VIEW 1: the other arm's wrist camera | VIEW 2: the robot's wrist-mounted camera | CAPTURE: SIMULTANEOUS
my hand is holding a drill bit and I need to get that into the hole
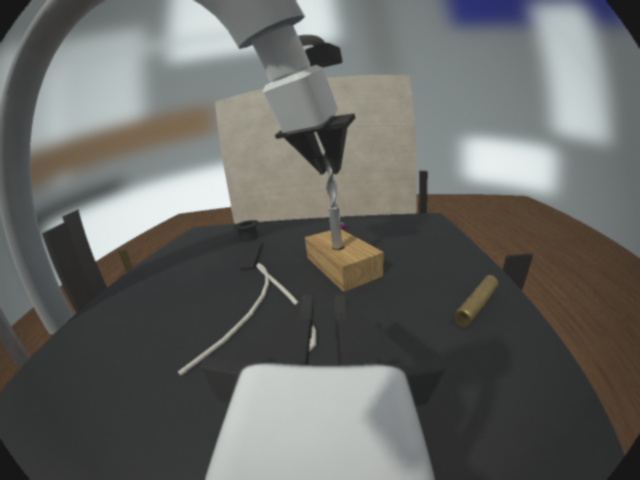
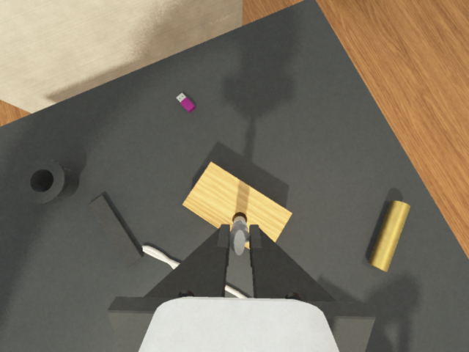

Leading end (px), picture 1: (337, 247)
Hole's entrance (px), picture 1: (338, 247)
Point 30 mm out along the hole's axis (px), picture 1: (336, 225)
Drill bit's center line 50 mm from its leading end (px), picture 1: (333, 209)
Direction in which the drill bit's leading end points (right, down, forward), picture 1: [0.11, 0.92, 0.38]
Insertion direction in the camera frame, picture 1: [0.10, 0.92, 0.38]
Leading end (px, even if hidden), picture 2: (239, 222)
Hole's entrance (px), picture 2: (239, 219)
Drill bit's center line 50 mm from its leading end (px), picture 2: (239, 227)
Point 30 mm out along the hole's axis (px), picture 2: (240, 221)
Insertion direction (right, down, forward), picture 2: [0.01, 0.14, 0.99]
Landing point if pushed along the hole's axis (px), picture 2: (239, 222)
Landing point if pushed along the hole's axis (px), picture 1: (337, 248)

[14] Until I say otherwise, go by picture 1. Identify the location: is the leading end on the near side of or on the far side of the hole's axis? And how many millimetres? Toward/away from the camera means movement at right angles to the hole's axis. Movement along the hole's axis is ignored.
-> Near side, 2.2 mm

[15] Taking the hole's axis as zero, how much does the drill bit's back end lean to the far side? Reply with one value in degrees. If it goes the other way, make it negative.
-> 0.2

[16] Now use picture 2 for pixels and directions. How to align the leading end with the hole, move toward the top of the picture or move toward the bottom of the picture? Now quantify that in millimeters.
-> Up, 2.6 mm
